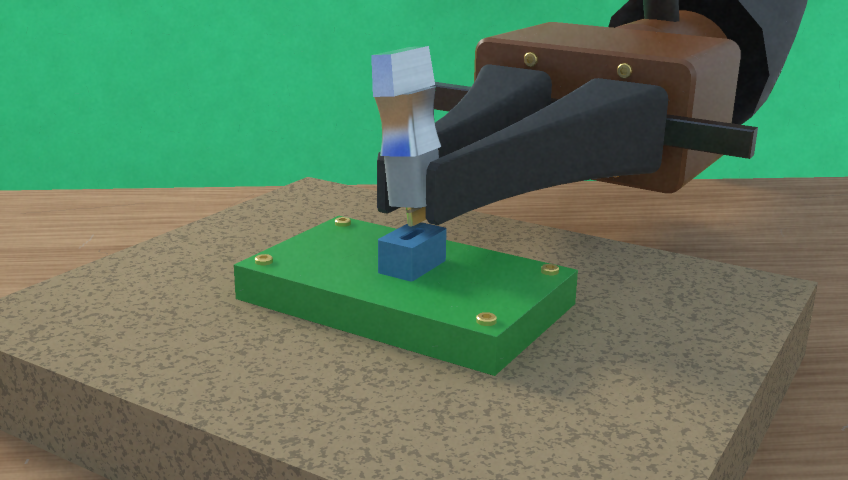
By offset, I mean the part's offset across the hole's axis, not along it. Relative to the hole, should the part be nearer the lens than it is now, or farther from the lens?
Nearer
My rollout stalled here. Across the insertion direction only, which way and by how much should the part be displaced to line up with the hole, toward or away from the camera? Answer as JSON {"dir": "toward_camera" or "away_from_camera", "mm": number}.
{"dir": "toward_camera", "mm": 5}
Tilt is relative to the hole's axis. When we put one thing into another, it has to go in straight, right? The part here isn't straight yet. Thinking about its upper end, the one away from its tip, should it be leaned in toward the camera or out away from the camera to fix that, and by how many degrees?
In toward the camera, 5 degrees.
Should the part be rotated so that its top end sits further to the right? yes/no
yes
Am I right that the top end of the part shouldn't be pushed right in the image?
No
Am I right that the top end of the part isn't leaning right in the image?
Yes
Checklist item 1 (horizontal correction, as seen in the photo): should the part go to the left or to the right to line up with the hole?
Left
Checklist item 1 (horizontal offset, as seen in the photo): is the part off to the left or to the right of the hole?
Right
